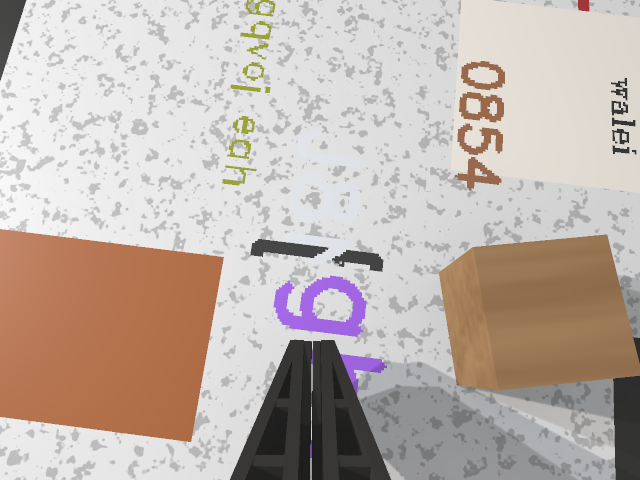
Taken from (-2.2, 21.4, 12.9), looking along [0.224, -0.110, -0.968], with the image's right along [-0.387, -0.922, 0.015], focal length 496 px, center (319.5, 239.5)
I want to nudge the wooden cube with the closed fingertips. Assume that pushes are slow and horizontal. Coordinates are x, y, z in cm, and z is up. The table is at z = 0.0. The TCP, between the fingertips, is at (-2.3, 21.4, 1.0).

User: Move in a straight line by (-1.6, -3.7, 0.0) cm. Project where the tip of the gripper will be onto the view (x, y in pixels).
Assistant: (486, 371)

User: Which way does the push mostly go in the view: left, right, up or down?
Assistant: right

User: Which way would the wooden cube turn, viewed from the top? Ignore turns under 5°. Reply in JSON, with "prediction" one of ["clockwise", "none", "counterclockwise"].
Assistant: {"prediction": "counterclockwise"}
